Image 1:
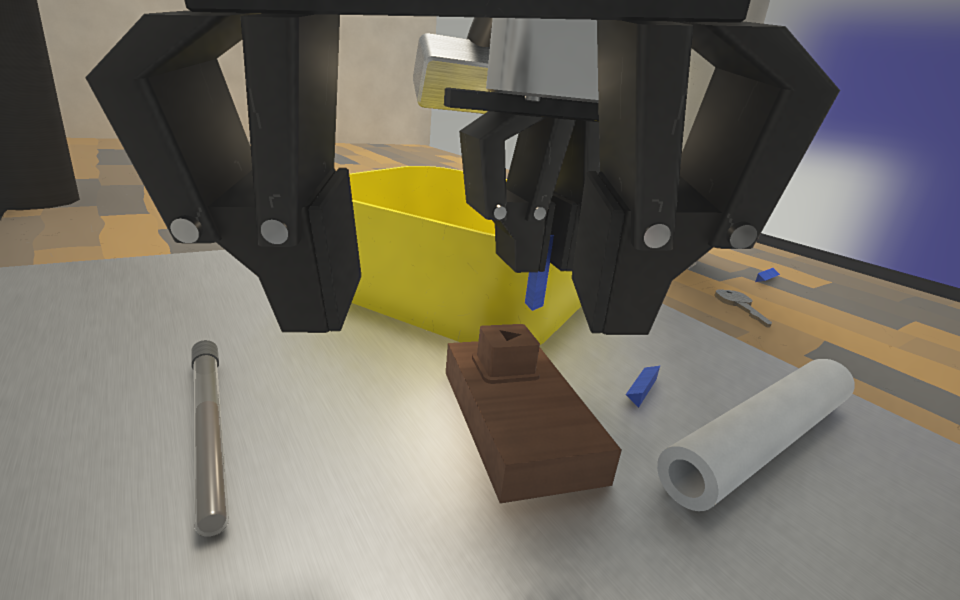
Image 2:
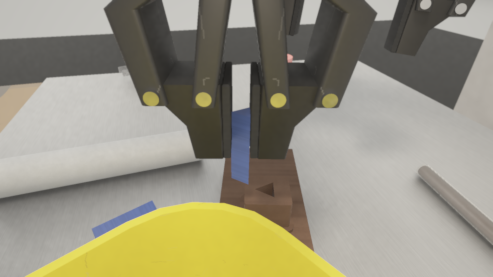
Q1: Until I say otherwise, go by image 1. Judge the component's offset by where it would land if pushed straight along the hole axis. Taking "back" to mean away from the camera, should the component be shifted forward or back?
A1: forward

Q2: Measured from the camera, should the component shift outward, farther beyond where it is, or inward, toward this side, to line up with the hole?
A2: Inward

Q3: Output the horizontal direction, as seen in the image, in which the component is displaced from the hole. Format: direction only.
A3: right

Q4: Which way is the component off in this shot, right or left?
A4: It's off to the right.
